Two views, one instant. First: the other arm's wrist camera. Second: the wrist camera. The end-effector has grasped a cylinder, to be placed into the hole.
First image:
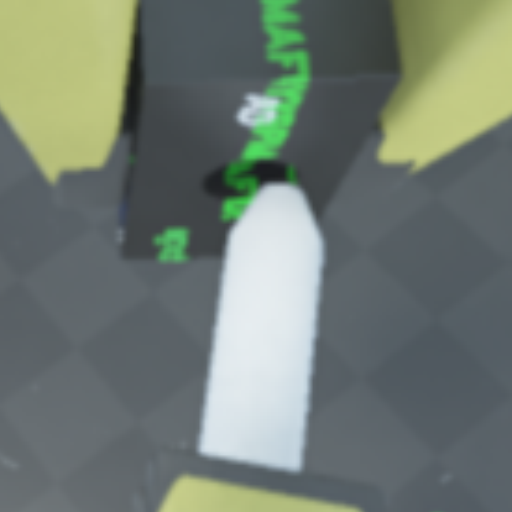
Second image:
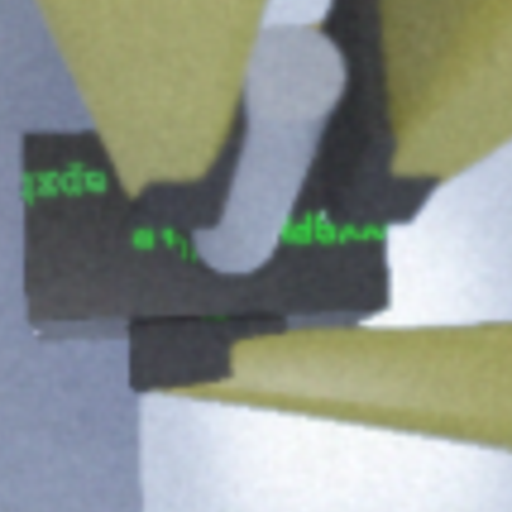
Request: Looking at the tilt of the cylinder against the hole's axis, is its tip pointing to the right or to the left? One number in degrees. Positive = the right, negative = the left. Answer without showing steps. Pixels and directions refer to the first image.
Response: 11

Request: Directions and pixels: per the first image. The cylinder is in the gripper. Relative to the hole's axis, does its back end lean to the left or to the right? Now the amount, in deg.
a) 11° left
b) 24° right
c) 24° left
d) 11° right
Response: a

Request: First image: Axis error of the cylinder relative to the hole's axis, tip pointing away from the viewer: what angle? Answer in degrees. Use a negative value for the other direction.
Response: 4

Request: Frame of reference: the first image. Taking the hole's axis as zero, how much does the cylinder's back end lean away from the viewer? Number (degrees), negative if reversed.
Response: -4

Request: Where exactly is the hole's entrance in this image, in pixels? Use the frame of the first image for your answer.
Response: [249, 181]

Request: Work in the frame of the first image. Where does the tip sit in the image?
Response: [281, 195]

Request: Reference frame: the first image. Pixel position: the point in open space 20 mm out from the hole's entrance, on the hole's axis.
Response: [265, 358]

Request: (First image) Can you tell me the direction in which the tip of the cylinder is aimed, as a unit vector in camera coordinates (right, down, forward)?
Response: [0.19, -0.91, 0.36]

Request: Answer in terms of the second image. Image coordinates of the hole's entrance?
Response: [214, 230]

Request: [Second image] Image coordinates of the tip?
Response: [227, 251]

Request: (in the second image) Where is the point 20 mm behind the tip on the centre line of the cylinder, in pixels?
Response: [250, 185]

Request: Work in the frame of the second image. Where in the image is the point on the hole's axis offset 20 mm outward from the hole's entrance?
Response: [231, 199]

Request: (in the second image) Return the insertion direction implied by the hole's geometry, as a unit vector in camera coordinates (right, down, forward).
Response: [0.05, 0.08, 1.00]

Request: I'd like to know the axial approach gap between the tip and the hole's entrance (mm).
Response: 2

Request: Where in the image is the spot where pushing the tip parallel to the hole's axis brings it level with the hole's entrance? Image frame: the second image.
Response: [226, 254]

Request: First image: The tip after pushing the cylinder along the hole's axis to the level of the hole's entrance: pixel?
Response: [279, 175]

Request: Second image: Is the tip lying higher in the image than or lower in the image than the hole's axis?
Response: lower

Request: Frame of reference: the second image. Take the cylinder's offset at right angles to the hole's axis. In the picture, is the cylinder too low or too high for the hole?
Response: It's too low in the picture.
